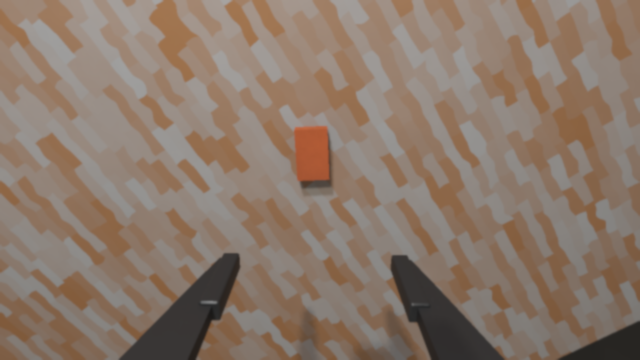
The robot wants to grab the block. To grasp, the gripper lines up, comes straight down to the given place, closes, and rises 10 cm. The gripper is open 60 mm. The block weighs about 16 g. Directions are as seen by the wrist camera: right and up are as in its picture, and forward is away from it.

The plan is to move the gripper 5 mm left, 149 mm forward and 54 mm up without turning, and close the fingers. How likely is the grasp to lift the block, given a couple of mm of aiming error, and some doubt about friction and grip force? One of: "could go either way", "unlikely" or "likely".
could go either way
